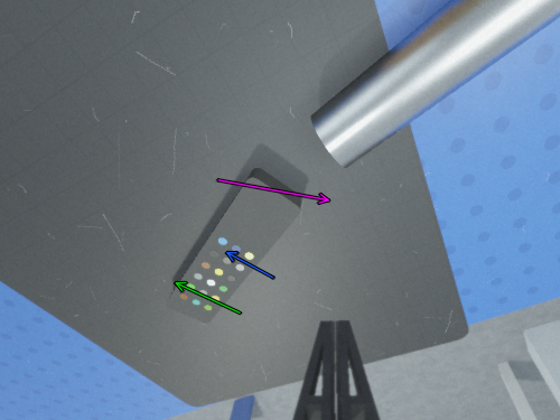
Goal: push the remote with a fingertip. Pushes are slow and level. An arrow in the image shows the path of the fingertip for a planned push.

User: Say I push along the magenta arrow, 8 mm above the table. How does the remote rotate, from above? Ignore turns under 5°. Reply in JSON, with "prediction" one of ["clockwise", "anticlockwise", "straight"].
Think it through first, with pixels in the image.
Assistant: The push goes from (218, 180) to (328, 200).
In the image, it goes mostly right.
The center of mass is at (227, 257).
The push's line passes above the center of mass.
Pushing right, above the center of mass, turns it clockwise.
Answer: {"prediction": "clockwise"}
